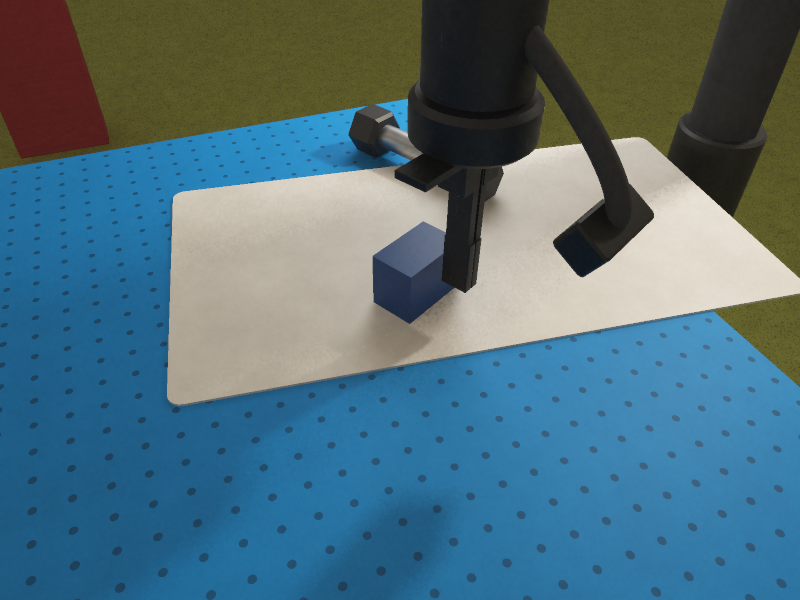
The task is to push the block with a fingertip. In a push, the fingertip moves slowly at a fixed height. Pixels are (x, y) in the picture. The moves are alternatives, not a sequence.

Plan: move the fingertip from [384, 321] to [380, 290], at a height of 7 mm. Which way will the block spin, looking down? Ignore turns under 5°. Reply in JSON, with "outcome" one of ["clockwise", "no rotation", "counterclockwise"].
{"outcome": "clockwise"}

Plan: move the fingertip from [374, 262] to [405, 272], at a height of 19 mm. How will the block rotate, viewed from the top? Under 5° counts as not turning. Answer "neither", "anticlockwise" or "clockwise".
neither

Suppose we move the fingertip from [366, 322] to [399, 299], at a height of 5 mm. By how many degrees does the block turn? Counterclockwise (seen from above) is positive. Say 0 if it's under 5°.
0

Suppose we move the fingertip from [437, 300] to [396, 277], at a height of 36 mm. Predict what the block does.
It slides, and turns clockwise by about 30° (seen from above).

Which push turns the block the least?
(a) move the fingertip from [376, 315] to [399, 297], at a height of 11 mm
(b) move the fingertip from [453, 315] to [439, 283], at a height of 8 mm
(a)

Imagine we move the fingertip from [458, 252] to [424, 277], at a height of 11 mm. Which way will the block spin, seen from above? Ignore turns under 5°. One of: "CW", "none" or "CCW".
none
